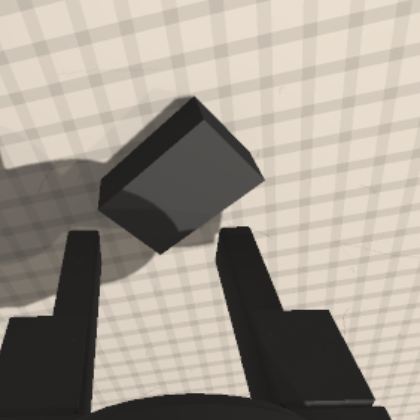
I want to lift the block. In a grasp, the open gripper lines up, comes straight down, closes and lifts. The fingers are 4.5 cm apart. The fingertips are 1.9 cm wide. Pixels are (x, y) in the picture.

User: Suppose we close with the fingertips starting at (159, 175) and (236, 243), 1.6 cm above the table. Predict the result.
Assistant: A finger hits the block on the way in.
